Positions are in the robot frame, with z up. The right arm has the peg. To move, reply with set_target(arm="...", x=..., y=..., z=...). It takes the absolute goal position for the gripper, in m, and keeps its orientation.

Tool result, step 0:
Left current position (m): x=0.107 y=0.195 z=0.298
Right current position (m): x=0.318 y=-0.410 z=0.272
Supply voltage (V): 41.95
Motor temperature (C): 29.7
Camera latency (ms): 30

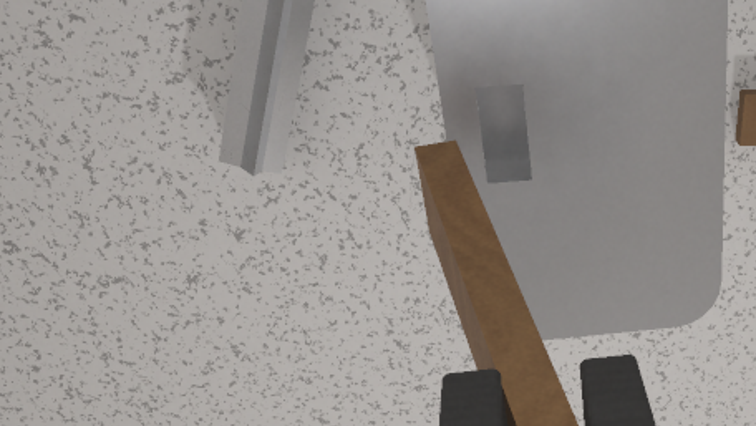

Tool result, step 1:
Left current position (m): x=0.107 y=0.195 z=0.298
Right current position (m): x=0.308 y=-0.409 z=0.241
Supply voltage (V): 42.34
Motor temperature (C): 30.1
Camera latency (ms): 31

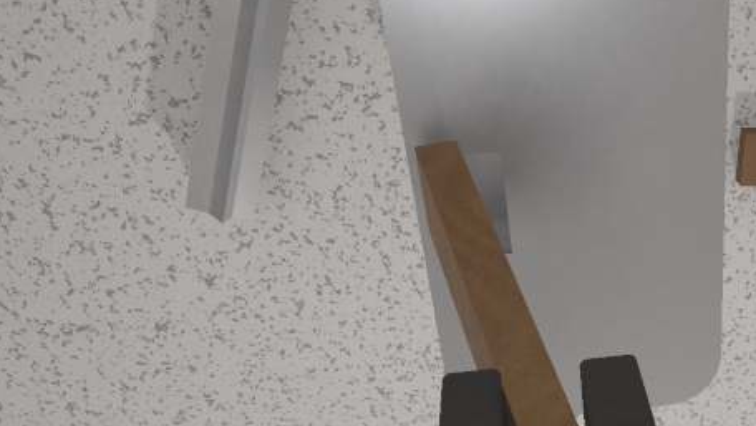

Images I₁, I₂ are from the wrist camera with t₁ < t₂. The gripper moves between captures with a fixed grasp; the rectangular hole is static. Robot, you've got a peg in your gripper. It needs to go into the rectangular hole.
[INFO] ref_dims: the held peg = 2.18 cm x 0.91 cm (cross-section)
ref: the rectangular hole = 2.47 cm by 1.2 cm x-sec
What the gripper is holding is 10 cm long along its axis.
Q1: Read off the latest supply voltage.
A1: 42.34 V
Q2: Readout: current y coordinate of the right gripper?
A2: -0.409
